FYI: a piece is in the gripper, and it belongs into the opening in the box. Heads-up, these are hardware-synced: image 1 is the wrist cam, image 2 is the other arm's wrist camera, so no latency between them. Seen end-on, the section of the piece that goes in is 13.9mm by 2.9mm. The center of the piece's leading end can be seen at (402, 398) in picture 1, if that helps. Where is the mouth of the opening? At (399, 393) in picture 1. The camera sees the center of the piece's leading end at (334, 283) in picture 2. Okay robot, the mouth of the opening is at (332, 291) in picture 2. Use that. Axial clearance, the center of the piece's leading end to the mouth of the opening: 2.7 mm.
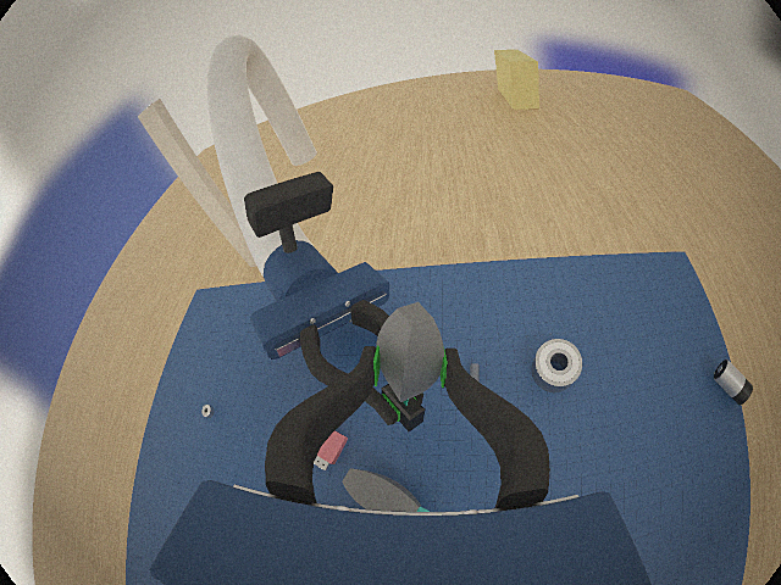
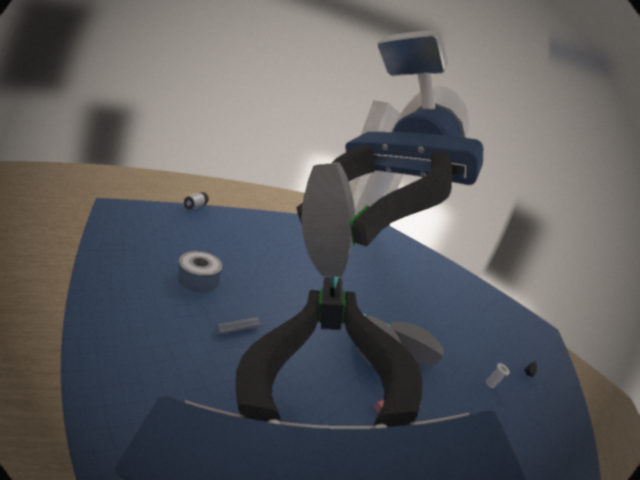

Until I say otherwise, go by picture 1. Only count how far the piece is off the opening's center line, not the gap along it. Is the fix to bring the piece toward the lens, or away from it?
Away from the lens, 5.0 mm.
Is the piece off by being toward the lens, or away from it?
Toward the lens, 5.0 mm.
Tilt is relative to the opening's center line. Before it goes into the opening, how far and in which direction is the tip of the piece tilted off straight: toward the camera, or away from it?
4° toward the camera
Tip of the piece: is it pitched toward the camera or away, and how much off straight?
Toward, 4°
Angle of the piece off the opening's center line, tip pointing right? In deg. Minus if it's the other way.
-4
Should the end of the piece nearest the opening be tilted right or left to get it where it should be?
right
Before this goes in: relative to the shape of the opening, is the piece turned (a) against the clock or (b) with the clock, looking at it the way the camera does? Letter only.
b
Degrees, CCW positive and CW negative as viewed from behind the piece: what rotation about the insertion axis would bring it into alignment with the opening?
9°
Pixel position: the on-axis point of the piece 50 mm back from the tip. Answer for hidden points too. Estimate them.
(410, 347)
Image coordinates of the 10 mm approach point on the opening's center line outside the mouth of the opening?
(399, 385)
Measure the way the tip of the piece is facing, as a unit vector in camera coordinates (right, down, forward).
[-0.05, 0.80, 0.60]
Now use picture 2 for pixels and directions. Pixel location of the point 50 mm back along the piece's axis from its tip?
(329, 206)
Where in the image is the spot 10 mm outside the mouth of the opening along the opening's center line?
(332, 277)
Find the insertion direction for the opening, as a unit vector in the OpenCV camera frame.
[-0.02, 0.93, 0.36]
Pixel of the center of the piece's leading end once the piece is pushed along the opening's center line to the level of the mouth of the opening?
(334, 286)
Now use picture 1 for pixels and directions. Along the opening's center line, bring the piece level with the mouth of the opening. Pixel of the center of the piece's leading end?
(402, 399)
